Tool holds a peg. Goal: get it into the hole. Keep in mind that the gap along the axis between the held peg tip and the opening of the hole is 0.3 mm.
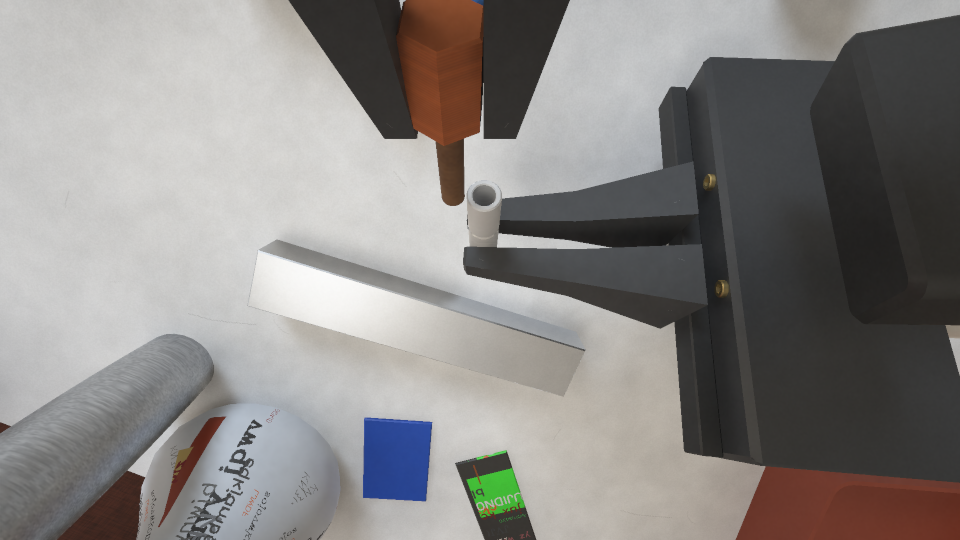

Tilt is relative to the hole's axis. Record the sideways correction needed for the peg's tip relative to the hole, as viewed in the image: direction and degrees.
Right, 2°

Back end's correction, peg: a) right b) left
b

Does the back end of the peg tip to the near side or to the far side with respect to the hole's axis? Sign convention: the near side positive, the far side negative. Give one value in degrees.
-4

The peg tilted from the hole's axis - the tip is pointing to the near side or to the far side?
Near side

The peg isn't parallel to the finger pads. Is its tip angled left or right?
Left

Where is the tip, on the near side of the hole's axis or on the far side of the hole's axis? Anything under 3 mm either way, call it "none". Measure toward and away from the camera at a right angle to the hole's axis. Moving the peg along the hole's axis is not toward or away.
none

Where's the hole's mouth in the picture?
(484, 194)

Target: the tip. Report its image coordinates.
(453, 196)

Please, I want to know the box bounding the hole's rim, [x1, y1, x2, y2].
[472, 184, 496, 205]

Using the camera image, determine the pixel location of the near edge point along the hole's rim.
(484, 205)

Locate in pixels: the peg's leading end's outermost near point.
(453, 206)

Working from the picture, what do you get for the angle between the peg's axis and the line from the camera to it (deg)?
32

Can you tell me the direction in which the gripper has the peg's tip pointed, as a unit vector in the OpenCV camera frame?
[-0.02, 0.38, 0.92]

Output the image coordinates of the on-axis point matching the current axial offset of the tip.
(484, 194)

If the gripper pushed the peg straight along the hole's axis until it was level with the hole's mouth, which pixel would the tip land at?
(453, 197)
